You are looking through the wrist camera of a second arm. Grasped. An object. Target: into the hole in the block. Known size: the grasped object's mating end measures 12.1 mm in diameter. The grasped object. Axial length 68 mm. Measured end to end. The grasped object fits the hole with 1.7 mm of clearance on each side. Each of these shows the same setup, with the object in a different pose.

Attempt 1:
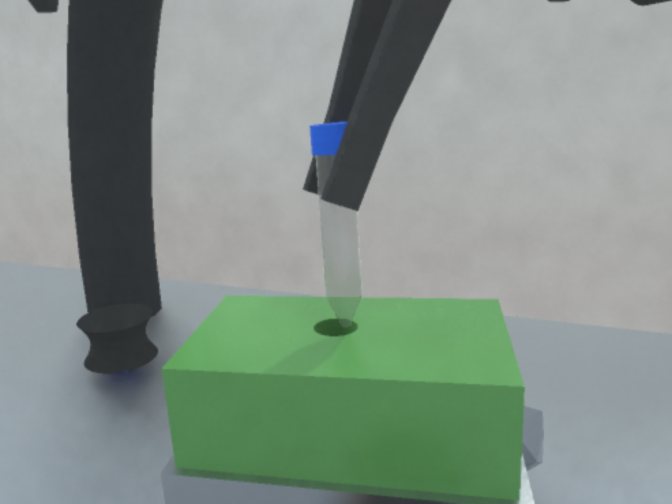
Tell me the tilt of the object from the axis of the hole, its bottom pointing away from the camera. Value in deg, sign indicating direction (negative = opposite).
-2
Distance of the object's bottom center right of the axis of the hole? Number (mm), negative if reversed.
4
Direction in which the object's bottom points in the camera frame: [0.09, 0.97, 0.24]
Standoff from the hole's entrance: 2 mm

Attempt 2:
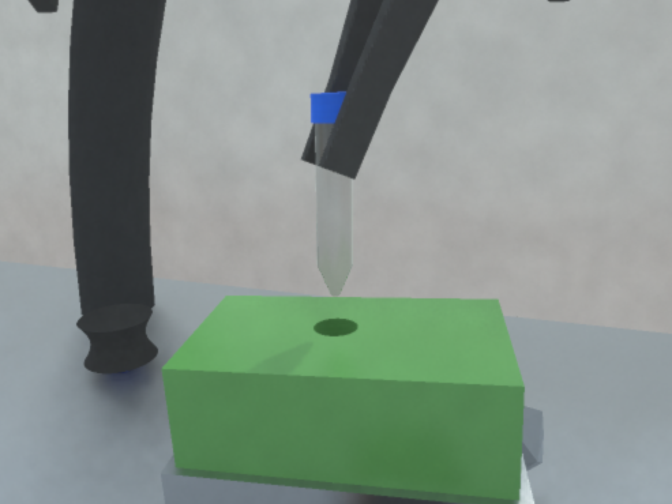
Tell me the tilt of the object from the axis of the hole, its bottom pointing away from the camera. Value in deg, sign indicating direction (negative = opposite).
-1
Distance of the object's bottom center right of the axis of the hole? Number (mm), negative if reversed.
0
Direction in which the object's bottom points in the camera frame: [0.04, 0.96, 0.27]
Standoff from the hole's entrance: 11 mm

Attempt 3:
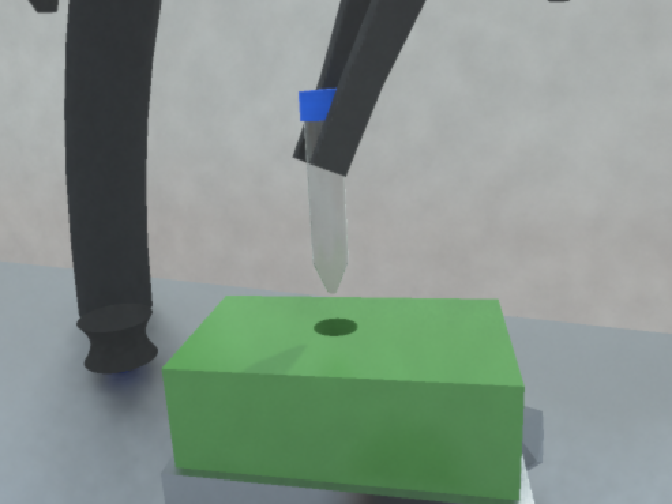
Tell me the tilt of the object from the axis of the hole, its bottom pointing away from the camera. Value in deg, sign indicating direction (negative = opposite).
0
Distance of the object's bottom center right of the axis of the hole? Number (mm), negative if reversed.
-1
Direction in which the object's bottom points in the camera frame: [0.08, 0.96, 0.28]
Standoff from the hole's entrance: 12 mm

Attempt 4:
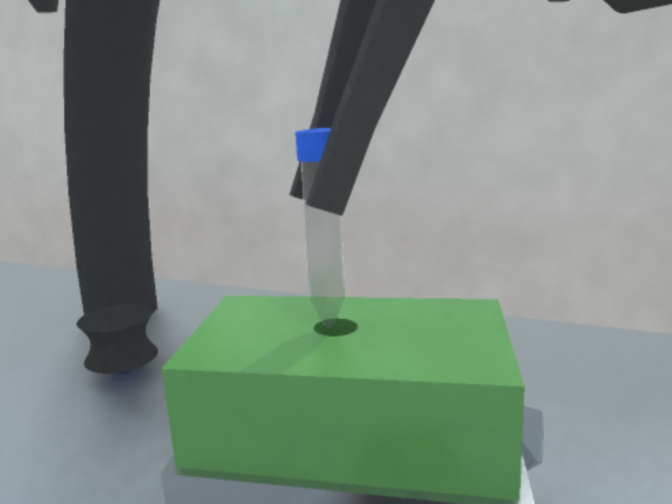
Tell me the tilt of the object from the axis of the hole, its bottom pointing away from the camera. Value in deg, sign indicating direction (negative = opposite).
0
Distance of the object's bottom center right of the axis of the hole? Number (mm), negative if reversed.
-2
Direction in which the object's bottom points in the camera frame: [0.08, 0.96, 0.28]
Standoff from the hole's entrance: 0 mm

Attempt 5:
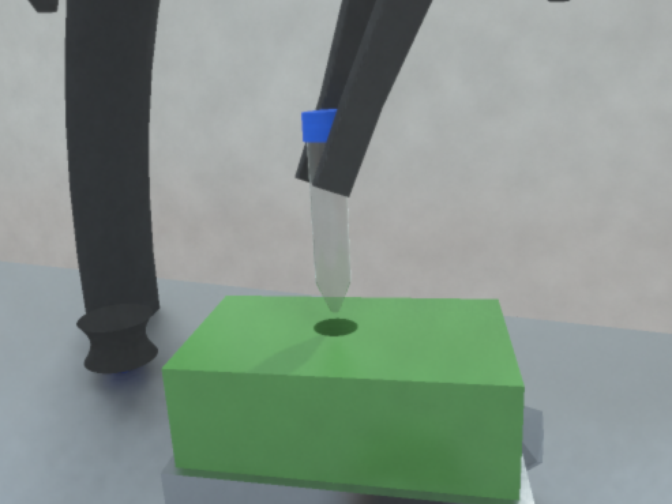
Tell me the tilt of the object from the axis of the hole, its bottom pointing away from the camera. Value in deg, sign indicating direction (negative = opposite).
0
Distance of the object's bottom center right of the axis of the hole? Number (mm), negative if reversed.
0
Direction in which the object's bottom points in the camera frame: [0.08, 0.96, 0.28]
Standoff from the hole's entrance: 6 mm

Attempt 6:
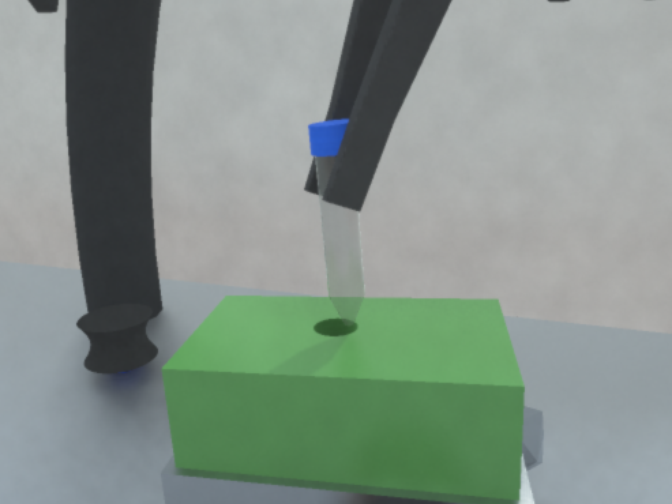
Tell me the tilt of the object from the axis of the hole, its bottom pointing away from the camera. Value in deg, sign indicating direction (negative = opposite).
2
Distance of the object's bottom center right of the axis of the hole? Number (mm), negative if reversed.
5
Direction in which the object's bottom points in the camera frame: [0.12, 0.95, 0.30]
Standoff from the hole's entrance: 3 mm

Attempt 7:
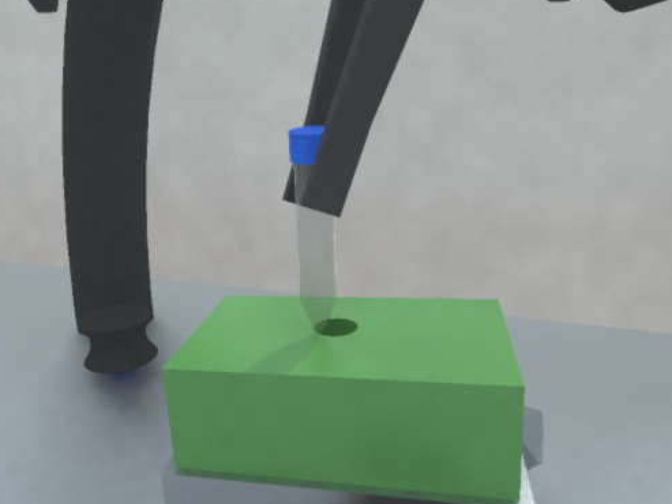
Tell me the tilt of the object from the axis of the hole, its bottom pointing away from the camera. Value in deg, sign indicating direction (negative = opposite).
5
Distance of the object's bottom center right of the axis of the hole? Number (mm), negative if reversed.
-6
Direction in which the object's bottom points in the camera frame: [0.06, 0.93, 0.36]
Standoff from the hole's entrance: 2 mm

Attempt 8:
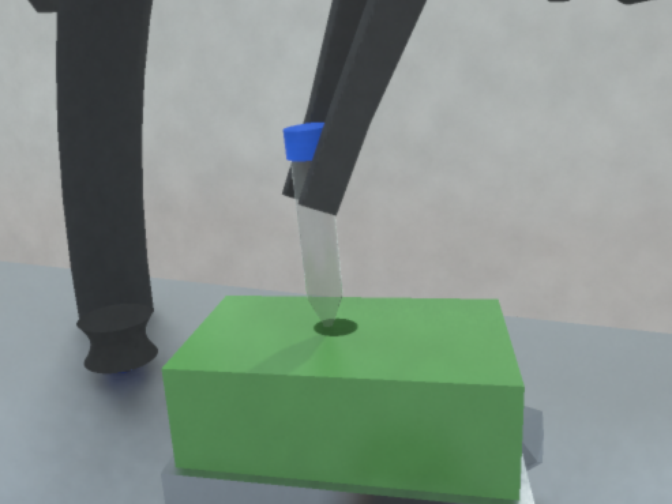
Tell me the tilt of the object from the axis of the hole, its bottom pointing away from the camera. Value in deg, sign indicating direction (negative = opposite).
4
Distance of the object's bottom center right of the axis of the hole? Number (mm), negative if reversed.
-3
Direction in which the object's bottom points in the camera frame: [0.13, 0.93, 0.33]
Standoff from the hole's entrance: 2 mm
